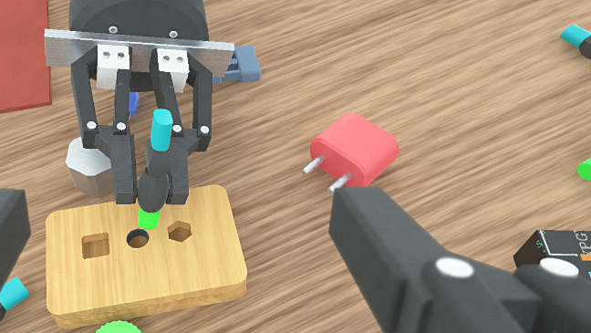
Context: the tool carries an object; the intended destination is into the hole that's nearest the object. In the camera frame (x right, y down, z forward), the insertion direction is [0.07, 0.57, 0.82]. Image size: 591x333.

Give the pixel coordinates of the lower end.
(147,223)
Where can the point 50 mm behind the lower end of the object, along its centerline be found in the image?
(159,144)
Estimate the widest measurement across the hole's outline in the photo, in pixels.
21 px
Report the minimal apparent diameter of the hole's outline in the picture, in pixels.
18 px
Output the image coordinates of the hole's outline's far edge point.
(135,229)
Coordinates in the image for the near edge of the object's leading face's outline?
(150,230)
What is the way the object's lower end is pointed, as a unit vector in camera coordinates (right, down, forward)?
[-0.15, 0.74, 0.66]
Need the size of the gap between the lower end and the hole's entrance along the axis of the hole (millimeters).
8.7 mm
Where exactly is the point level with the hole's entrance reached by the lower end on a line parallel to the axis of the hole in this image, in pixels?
(149,232)
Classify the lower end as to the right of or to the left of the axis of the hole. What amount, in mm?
Right, 7.1 mm
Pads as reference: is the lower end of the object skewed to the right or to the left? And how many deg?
0.0°
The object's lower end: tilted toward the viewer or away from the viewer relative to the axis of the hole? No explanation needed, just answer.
Toward
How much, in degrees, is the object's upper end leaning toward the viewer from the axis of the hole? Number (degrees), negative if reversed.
-10.4
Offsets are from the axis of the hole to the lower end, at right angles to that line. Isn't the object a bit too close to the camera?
No
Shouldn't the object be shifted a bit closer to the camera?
Yes
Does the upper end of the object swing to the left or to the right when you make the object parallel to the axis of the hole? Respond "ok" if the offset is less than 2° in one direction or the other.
Left
